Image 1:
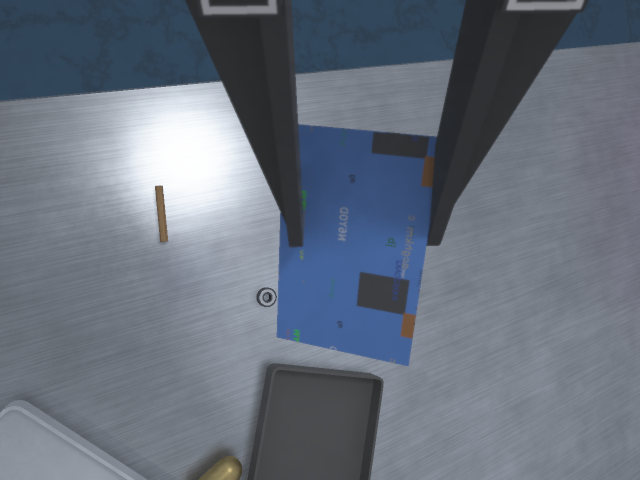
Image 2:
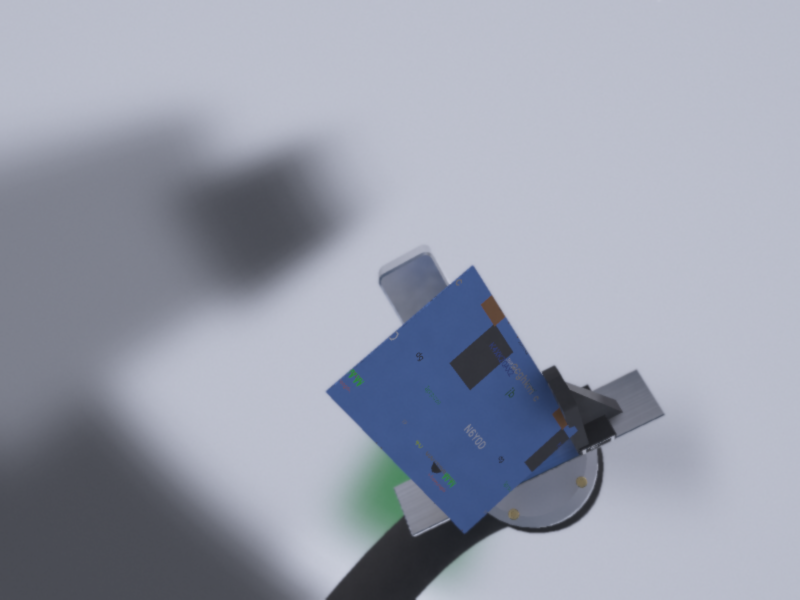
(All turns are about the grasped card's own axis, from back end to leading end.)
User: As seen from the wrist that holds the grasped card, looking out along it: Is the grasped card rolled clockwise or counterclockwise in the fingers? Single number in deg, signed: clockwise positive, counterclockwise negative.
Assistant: 16.6
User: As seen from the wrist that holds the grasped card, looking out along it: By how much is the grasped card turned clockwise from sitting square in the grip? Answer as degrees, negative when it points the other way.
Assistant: 16.6
